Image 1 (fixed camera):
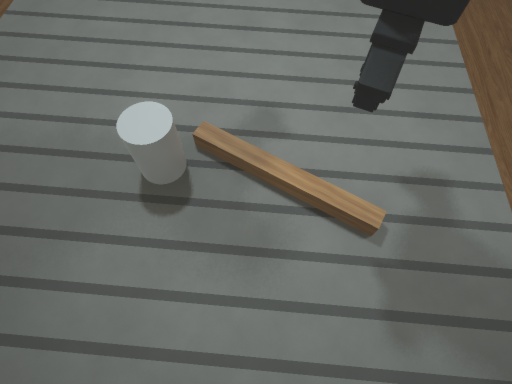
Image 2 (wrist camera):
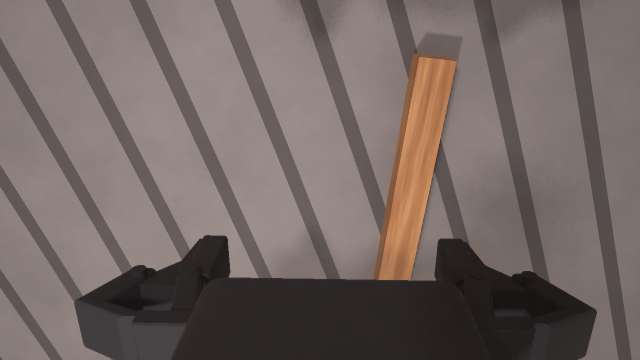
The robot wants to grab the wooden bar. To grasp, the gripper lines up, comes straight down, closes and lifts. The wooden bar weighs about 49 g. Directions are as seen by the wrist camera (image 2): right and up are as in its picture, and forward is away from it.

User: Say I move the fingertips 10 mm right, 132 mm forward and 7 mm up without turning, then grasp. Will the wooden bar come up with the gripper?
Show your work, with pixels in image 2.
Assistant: Open fingertips: (285, 210) and (400, 211)
Their height above the table: 4 mm
Way in: a finger hits the wooden bar at (405, 233).
Answer: No
